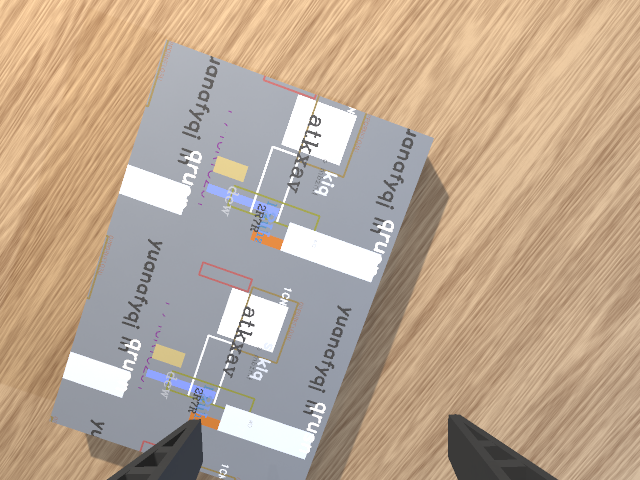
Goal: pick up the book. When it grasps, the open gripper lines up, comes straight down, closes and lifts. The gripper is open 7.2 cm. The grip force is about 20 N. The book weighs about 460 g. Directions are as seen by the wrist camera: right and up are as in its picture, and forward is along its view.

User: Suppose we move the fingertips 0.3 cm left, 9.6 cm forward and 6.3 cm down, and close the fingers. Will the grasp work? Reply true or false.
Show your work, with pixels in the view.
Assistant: Open fingertips: (252, 461) and (383, 459)
Their height above the table: 0.9 cm
Way in: a finger hits the book at (241, 466).
Answer: false
